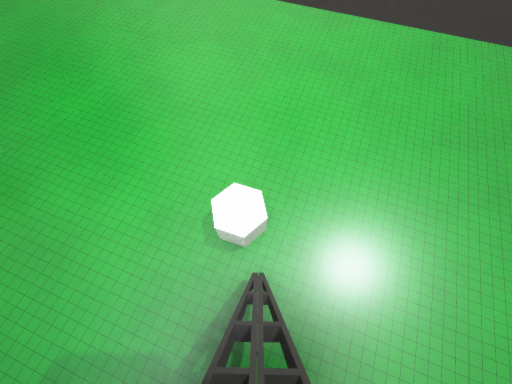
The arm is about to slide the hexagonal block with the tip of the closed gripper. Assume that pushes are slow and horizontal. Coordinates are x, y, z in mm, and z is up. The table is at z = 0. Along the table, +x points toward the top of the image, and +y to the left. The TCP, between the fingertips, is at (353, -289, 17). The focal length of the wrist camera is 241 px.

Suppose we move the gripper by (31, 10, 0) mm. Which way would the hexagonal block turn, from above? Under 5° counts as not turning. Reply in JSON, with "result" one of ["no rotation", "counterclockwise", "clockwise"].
{"result": "no rotation"}

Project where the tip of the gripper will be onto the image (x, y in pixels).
(245, 232)
